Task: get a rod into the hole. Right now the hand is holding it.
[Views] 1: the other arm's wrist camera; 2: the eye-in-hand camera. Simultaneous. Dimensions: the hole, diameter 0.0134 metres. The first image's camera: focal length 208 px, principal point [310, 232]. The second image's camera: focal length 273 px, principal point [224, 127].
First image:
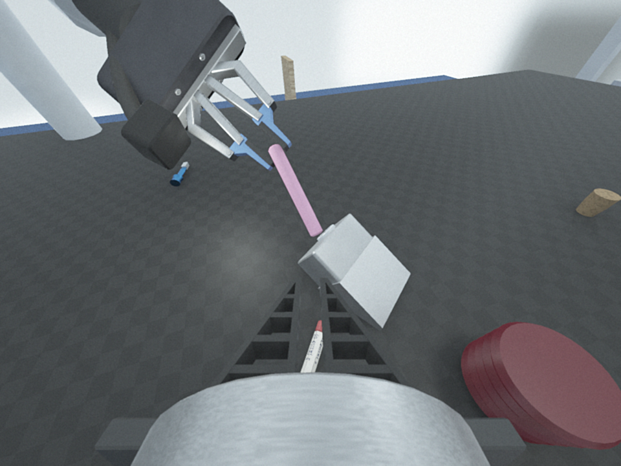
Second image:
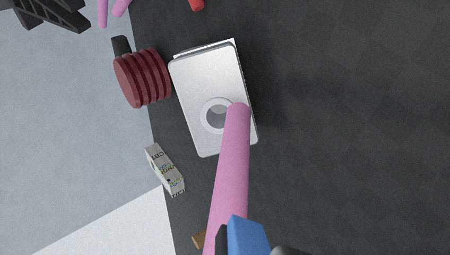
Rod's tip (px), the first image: [317, 234]
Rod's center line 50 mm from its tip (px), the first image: [293, 185]

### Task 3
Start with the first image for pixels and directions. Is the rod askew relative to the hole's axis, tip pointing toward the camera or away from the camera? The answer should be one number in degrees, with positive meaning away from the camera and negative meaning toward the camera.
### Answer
+1

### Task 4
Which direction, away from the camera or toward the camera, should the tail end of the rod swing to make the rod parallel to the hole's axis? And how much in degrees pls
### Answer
Away, 1°
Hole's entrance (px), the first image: [325, 231]

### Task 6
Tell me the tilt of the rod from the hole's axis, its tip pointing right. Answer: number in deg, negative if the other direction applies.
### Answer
-17

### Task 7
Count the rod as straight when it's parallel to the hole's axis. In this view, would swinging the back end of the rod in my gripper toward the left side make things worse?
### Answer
No

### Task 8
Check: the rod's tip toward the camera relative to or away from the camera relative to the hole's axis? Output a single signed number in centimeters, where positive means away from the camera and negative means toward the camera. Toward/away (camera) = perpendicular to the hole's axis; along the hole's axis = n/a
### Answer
+0.86
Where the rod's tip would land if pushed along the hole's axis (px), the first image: [319, 236]
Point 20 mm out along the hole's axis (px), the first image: [309, 215]
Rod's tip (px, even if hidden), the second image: [239, 111]
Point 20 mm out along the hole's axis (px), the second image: [218, 129]
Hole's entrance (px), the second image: [218, 116]
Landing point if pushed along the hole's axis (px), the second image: [238, 109]

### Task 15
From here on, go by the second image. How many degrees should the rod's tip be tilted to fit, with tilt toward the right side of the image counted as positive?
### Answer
-7°

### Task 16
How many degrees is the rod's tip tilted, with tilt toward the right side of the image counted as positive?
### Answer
7°

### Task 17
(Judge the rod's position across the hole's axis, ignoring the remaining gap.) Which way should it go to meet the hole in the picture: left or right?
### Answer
Left

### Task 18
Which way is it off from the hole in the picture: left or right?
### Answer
Right
